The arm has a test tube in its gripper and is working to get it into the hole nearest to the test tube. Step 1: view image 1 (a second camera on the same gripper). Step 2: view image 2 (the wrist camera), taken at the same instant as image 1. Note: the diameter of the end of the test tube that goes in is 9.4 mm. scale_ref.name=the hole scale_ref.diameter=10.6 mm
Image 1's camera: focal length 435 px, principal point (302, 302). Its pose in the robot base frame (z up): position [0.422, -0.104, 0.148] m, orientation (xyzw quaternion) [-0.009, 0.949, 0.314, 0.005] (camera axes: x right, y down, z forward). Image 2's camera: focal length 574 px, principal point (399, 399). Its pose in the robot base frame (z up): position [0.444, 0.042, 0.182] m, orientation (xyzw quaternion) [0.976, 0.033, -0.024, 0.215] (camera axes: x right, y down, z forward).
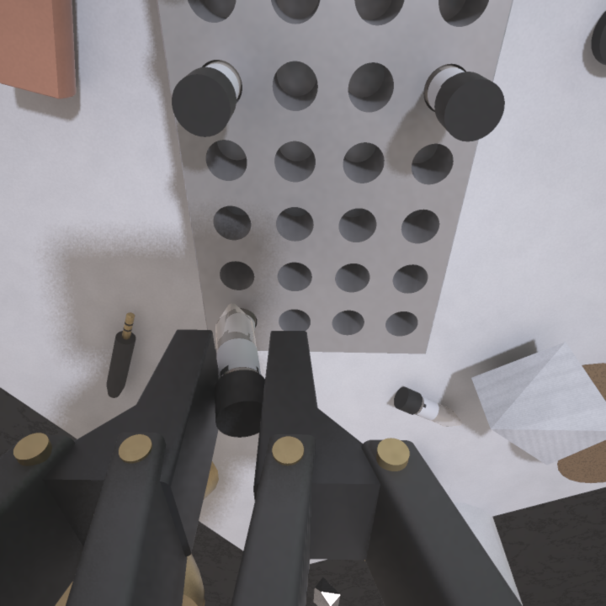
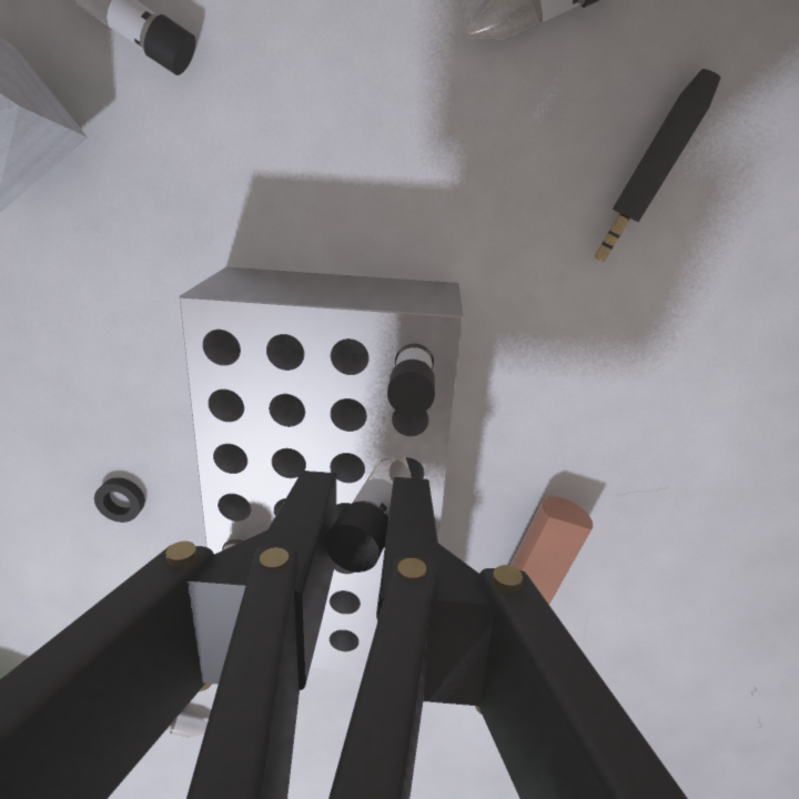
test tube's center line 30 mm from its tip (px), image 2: (364, 526)
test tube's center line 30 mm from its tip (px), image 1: (241, 391)
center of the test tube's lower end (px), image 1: (232, 306)
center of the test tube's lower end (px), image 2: (401, 458)
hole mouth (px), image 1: (237, 276)
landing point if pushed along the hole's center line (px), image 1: (240, 270)
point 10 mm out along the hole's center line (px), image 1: (232, 295)
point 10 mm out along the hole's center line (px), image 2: (408, 436)
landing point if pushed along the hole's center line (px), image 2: (405, 426)
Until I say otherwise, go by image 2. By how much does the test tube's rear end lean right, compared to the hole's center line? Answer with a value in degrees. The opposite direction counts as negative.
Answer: -11.8
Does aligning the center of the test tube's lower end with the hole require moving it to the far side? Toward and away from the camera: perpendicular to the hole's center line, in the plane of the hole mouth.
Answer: no
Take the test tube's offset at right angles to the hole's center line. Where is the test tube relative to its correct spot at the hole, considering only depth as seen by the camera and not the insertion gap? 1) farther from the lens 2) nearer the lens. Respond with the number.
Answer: 1
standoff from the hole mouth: 18.2 mm
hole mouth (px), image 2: (410, 419)
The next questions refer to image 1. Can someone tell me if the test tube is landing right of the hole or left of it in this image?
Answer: It's landing right of it.
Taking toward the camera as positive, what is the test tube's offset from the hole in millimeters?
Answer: 2.3 mm
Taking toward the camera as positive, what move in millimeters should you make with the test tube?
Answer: -2.3 mm
